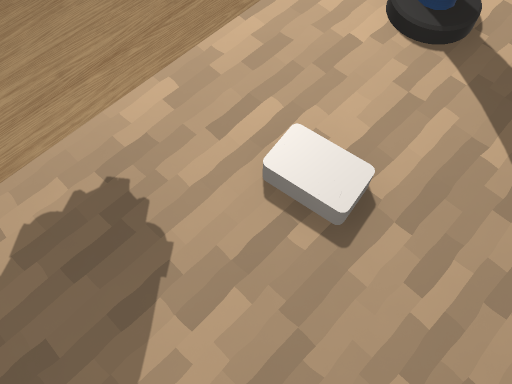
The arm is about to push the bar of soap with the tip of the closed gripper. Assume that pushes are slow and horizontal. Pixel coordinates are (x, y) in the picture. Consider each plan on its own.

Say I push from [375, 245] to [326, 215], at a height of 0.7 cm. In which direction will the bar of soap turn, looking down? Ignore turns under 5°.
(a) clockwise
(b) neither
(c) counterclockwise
a

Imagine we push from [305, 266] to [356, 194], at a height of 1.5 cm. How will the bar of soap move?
It slides, and turns counterclockwise by about 35° (seen from above).

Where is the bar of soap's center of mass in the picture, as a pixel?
[316, 173]

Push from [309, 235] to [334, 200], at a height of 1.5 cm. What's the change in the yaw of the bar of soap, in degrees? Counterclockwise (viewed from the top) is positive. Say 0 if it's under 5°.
26

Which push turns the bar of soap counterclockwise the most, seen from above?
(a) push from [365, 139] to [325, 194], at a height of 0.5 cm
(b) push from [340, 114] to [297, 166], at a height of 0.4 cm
(b)

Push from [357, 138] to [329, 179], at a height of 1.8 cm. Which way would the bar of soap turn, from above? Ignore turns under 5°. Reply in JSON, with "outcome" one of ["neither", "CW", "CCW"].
{"outcome": "CW"}

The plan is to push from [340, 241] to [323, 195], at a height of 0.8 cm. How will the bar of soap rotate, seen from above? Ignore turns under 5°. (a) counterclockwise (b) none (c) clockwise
a

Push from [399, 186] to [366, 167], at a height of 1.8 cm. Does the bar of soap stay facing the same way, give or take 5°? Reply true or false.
false

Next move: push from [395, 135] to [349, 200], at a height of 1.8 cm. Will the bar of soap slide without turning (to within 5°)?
No.

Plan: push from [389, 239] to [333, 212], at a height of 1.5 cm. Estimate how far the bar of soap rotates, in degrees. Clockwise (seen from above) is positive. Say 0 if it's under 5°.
18
